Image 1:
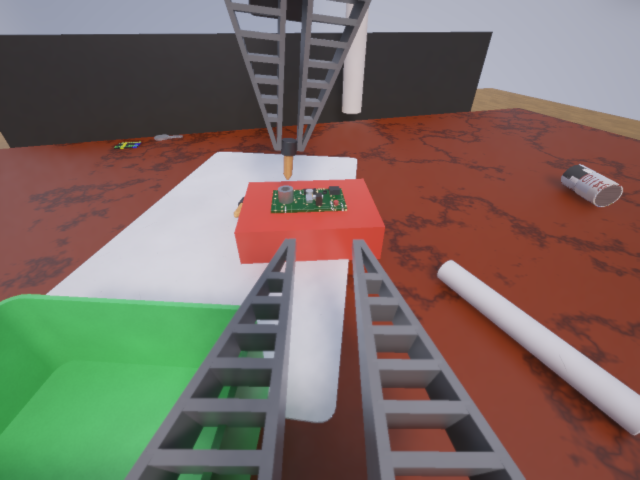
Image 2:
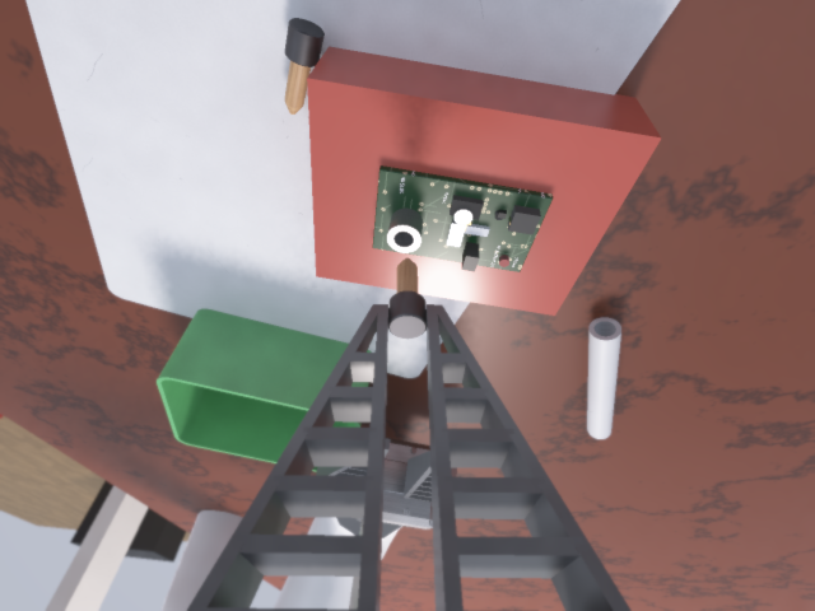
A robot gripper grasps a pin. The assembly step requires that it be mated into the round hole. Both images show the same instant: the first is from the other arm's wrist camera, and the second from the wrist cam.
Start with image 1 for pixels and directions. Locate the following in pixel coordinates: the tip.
(287, 179)
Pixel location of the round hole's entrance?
(285, 188)
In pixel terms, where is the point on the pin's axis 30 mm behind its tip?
(289, 141)
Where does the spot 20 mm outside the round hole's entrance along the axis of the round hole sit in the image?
(283, 165)
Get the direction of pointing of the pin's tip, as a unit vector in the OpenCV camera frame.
[-0.10, 0.82, 0.56]
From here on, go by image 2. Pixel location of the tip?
(407, 260)
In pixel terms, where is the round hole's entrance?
(403, 239)
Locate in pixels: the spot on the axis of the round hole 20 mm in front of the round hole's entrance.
(397, 277)
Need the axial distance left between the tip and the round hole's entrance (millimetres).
9 mm
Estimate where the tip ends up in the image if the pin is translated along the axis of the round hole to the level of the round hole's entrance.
(409, 244)
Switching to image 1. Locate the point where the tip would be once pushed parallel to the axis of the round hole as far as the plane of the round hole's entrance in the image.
(288, 189)
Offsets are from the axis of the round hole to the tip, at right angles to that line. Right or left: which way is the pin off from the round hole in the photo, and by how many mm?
Right, 2 mm
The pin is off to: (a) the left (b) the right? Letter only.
b
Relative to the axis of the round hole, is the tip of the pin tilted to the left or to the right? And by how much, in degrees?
Left, 6°
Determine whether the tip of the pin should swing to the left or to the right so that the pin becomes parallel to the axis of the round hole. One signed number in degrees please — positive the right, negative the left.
+6
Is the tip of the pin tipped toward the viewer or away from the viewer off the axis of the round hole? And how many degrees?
Toward, 1°
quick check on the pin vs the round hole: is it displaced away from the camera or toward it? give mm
toward the camera, 2 mm
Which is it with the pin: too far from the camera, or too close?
Too close to the camera, 2 mm.
